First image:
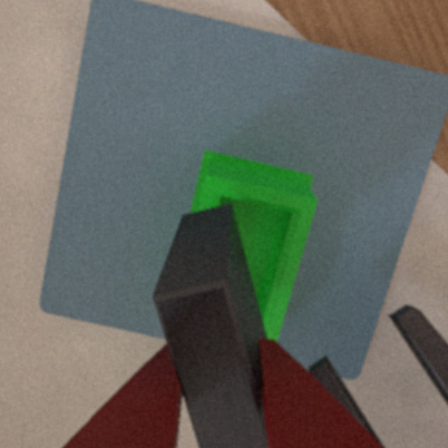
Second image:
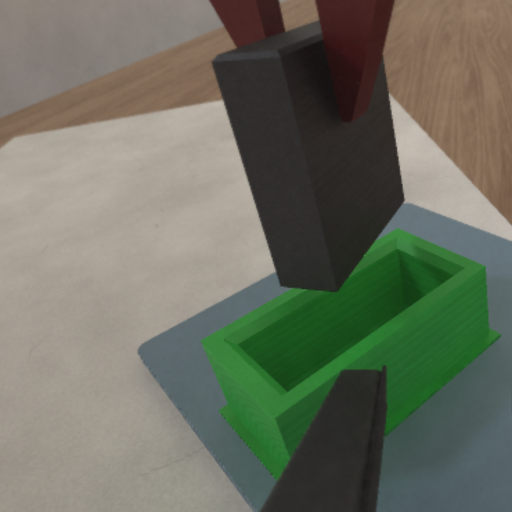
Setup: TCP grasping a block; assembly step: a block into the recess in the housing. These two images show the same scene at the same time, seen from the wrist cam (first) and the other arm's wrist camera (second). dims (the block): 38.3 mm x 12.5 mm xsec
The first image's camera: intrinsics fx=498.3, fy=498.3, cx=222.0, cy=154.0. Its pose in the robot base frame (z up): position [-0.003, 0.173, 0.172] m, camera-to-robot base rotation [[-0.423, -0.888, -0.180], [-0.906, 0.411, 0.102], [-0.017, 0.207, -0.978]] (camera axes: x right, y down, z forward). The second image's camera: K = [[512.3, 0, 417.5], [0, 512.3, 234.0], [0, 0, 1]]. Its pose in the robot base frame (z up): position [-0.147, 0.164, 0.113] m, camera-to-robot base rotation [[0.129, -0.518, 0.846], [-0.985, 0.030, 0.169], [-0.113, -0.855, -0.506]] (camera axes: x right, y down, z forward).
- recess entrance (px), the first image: (237, 283)
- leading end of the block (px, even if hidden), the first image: (226, 278)
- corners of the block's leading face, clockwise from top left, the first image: (187, 215), (229, 205), (264, 337), (224, 346)
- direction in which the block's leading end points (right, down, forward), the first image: [0.04, -0.19, 0.98]
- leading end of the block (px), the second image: (350, 241)
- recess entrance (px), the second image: (350, 301)
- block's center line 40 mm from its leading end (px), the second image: (310, 55)
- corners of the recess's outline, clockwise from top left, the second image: (234, 337), (396, 242), (453, 268), (285, 385)
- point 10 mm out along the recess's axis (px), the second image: (341, 264)
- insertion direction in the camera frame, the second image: [0.11, 0.85, 0.51]
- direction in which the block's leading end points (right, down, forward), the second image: [0.12, 0.87, 0.49]
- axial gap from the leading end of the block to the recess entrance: 11.0 mm
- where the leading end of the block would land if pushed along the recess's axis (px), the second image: (359, 281)
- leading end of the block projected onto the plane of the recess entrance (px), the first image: (226, 260)
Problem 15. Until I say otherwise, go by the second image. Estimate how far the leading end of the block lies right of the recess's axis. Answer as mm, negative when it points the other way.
2.9
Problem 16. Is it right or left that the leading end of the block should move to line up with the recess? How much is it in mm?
left, 2.9 mm
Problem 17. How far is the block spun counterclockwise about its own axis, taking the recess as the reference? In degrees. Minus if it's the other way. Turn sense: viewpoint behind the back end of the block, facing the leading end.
28
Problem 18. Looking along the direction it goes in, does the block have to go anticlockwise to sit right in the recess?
No
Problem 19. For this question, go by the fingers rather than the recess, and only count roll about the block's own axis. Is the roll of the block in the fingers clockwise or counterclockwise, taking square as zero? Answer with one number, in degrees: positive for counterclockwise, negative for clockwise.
15
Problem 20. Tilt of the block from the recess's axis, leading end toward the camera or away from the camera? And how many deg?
toward, 1°
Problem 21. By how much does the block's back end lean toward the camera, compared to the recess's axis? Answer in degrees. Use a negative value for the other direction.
-1
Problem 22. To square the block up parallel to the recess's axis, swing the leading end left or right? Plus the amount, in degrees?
0°
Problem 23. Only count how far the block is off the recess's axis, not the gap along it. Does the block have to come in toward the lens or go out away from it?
in
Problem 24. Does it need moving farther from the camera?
No.
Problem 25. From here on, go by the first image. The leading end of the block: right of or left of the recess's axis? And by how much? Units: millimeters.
left, 2.8 mm
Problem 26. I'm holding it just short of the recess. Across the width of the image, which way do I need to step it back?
To the right.
